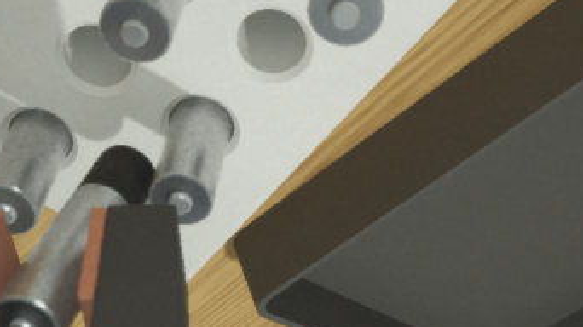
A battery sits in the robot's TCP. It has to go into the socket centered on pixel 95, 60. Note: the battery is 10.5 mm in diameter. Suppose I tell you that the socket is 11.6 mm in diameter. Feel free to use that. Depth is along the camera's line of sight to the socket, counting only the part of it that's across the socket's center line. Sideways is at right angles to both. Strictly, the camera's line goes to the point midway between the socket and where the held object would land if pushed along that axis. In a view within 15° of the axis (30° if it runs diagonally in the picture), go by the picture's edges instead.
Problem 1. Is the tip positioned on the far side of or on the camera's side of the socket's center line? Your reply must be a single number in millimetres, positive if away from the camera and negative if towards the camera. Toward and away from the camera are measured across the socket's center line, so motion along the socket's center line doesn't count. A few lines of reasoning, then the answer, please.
Tip at [127, 171], socket at [95, 60]
Gap along the axis ≈ 9.7 mm
Pushed straight in, it lands at [138, 139]
Its miss has a component of 56.4 px away from the camera
Scale that way ≈ 4.84 px/mm
Offset = 56.4 / 4.84 = 11.7 mm
Final answer: 11.7
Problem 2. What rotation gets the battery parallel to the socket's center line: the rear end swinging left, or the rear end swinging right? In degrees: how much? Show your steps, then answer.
Tip at [127, 171]
30 mm back along its center line: [62, 270]
If it were straight, that would be at [86, 289]
The difference has a component of 29.3 px left
At about 6.96 px/mm, that's 29.3 / 6.96 = 4.2 mm
Its rear end leans asin(4.2 / 30) = 8° that way, so its tip points right
Final answer: 8° right
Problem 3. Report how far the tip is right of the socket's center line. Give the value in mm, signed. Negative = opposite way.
11.4
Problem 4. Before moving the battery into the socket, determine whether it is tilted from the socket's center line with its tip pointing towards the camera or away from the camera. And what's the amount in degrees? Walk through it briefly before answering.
If it were straight, the battery would be seen about 38° from end-on
It's seen about 35° from end-on
Its rear end leans 38 - 35 = 3° towards the camera, so its tip points away from the camera
Final answer: 3° away
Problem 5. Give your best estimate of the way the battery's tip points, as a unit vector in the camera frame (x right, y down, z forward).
[0.18, -0.60, 0.78]
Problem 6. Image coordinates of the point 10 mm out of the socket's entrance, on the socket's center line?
[81, 91]
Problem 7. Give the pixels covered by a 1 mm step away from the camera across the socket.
5.1
